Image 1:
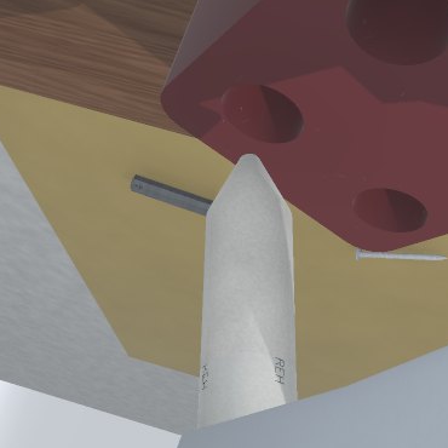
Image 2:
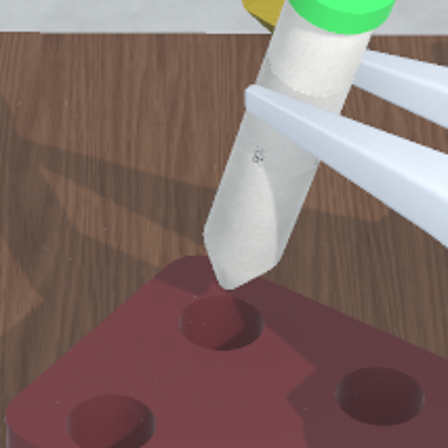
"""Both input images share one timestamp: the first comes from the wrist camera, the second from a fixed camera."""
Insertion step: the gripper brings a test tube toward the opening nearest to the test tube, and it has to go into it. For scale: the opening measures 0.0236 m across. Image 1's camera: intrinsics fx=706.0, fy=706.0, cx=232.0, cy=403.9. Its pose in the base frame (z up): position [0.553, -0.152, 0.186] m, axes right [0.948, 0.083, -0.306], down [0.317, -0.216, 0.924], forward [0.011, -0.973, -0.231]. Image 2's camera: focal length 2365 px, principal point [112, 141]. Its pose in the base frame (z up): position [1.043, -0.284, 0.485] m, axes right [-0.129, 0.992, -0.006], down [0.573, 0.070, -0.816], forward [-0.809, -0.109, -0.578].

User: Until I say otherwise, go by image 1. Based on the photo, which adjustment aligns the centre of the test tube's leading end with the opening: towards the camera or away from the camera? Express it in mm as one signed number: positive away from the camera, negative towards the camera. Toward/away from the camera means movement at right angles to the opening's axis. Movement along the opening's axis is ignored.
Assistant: +1.7
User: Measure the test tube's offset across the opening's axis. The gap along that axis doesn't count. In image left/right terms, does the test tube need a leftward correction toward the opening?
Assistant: Yes
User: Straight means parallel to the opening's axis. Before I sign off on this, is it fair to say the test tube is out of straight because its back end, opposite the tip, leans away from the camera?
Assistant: No
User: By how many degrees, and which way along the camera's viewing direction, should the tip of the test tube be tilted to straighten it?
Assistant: 14° toward the camera
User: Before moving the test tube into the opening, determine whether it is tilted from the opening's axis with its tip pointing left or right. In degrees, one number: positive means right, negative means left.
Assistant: -14
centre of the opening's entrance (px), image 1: [262, 115]
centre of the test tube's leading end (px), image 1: [249, 161]
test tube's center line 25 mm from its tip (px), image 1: [248, 236]
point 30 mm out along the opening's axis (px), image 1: [228, 209]
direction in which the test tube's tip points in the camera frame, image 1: [0.02, -0.91, 0.42]
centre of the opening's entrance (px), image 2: [221, 322]
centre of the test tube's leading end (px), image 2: [228, 281]
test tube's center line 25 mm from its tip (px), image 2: [248, 229]
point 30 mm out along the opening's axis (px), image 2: [223, 236]
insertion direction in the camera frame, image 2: [0.01, 0.82, 0.58]
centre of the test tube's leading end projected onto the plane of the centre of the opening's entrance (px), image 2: [226, 325]
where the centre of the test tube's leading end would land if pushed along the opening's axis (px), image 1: [266, 112]
